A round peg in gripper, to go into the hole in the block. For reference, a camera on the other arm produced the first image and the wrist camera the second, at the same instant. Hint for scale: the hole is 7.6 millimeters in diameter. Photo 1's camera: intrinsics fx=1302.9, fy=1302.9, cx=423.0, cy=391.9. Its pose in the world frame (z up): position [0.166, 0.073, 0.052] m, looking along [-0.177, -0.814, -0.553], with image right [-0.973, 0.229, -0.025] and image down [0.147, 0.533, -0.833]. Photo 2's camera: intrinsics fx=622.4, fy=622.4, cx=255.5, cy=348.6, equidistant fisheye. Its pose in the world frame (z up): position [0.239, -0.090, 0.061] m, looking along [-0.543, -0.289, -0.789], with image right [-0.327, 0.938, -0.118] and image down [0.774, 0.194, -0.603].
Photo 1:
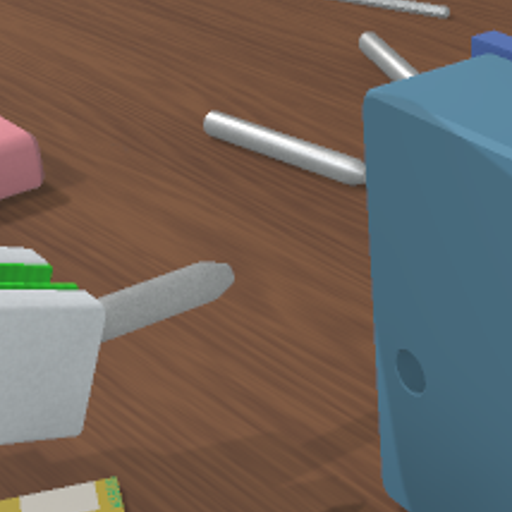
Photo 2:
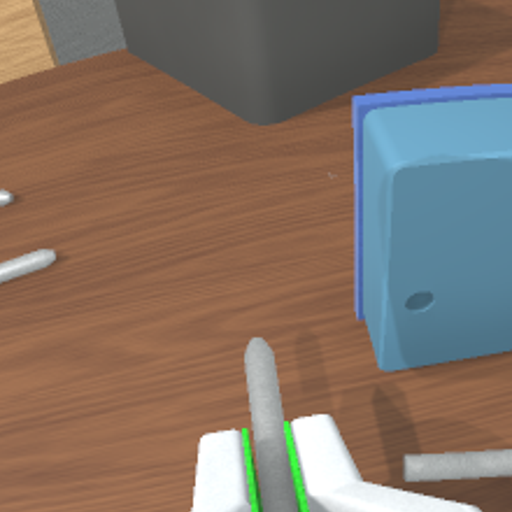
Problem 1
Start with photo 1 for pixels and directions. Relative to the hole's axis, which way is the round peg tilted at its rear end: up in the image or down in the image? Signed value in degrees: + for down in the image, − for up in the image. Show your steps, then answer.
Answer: Tip at (228, 273)
20 mm back along its center line: (127, 310)
If it were straight, that would be at (127, 310)
The difference has a component of 0.0 px down in the image
At about 5.96 px/mm, that's 0.0 / 5.96 = 0.0 mm
Its rear end leans asin(0.0 / 20) = 0° that way
Answer: 0
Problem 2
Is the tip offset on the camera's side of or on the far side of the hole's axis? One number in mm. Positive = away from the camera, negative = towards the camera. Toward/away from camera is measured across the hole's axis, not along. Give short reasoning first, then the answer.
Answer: Photo 1: tip at (228, 273), hole at (409, 372)
Photo 2: tip at (257, 341), hole at (420, 302)
Let g be the gap along the axis, d the offset away from photo 1's camera, and s the offset downward in photo 1
s ≈ -26.7 mm
In photo 1 it looks 22.0 mm out along the axis: 0.86 g + 0.5 d + 0.04 s = 22.0
In photo 2 it looks -40.2 mm across the axis (right is positive): -0.96 d + 0.28 s = -40.2
Solving: g = 7.0 mm, d = 34.1 mm
Answer: +34.1
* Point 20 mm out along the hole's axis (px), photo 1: (305, 419)
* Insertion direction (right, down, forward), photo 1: [0.78, -0.36, 0.51]
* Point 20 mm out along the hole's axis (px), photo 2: (442, 363)
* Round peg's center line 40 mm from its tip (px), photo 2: (277, 490)
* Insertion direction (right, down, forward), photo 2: [-0.11, -0.78, 0.61]
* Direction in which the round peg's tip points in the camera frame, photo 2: [-0.11, -0.78, 0.61]
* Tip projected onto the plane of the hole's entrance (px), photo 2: (254, 321)
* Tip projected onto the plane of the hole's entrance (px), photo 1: (260, 261)
